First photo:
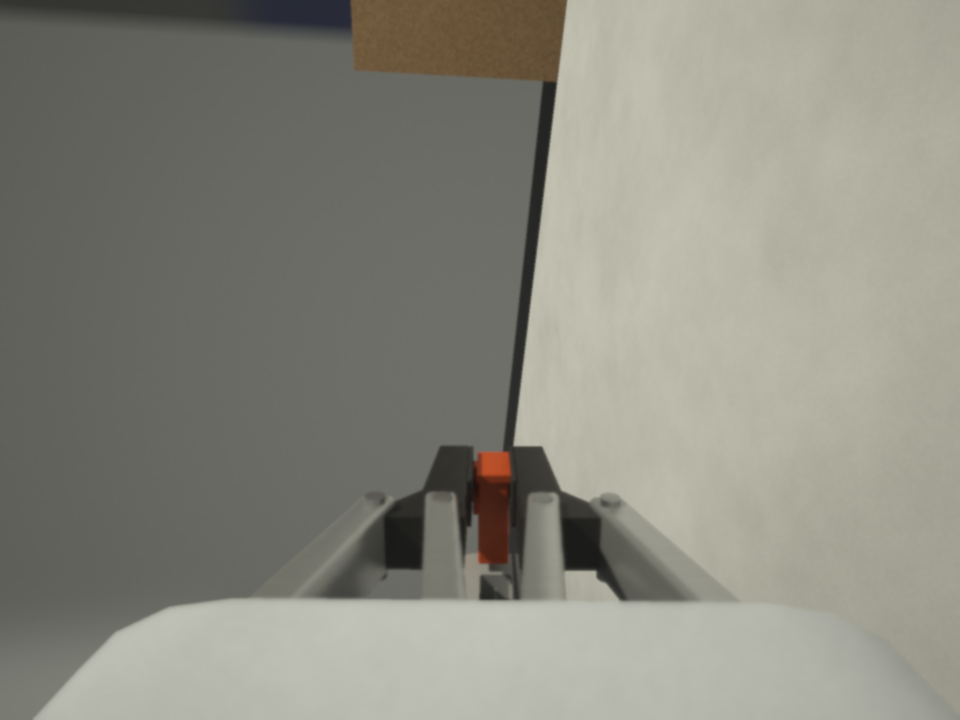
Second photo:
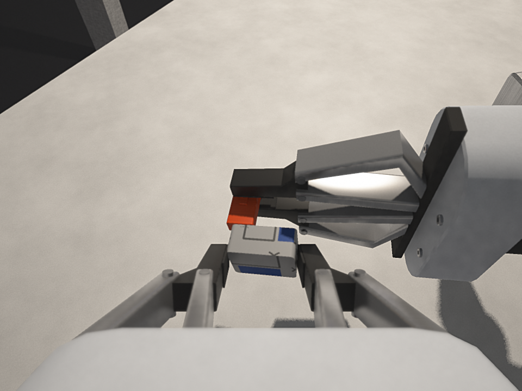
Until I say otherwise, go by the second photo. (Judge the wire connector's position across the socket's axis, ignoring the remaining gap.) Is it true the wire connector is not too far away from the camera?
No

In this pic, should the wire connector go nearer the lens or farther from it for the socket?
Nearer

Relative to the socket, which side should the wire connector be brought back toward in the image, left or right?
Right

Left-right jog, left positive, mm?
-15.2 mm
